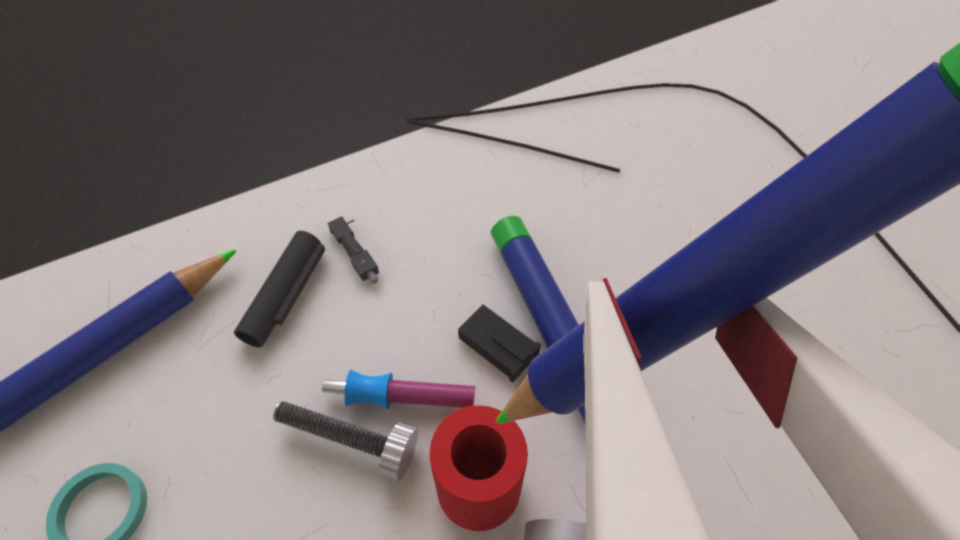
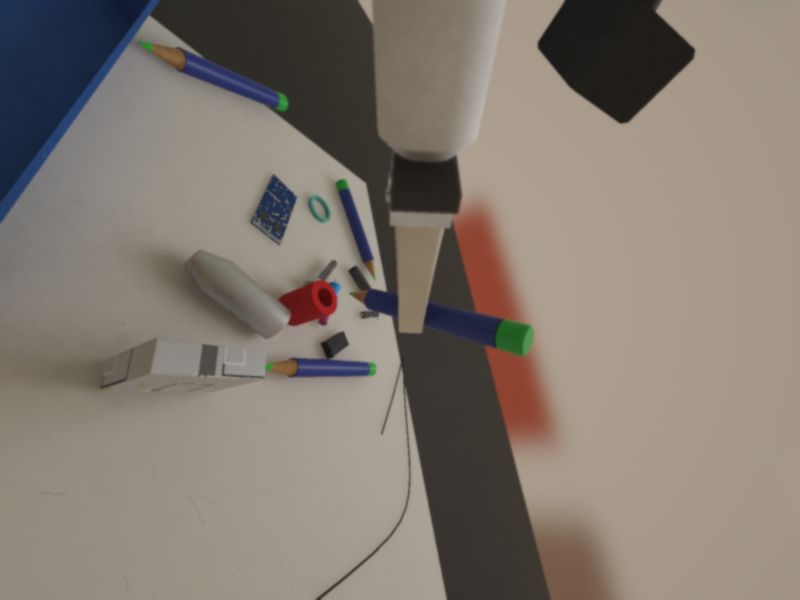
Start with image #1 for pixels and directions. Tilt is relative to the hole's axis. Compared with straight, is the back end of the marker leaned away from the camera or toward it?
Away from the camera
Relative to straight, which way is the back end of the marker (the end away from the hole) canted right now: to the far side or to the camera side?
Far side
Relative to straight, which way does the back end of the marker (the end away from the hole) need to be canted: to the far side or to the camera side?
Camera side
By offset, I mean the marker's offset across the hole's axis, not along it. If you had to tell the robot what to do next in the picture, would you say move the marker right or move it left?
I'd say move it left.
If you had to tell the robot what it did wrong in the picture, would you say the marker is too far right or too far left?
I'd say it's too far right.
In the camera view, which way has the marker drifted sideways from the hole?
To the right
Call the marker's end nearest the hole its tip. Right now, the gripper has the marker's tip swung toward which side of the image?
Left
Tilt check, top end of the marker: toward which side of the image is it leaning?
Right
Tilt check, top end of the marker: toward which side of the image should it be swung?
Left
